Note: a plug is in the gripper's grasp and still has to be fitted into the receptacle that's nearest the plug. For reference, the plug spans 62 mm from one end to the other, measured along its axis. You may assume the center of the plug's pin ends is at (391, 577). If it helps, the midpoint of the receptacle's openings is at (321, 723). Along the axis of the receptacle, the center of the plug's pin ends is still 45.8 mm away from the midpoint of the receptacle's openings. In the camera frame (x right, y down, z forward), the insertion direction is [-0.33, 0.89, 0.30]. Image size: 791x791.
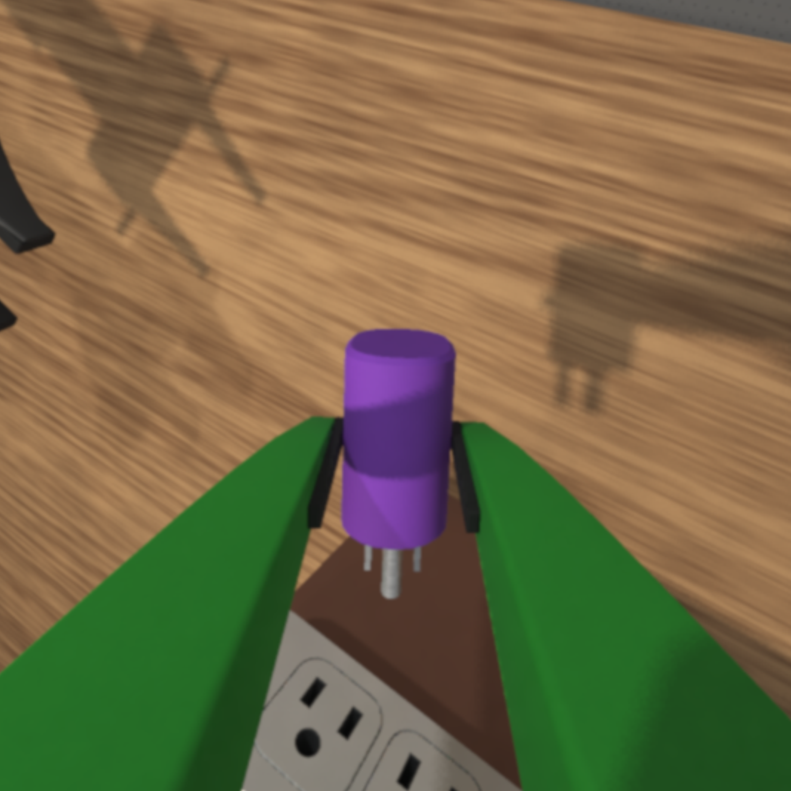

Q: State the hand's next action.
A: Tilt the plug's rear end 19 degrees to the right and 4 degrees toward the viewer, pivoting on its tip. Roll it 25 degrees clockwise, as seen from its rear end. Move the plug 0.20 cm to the left and 0.83 cm toward the viewer. Then push it straight in.
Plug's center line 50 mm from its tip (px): (399, 389)
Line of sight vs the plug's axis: 53 degrees
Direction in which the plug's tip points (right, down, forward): [-0.04, 0.98, 0.17]
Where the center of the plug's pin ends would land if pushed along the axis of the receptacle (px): (339, 698)
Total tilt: 19 degrees
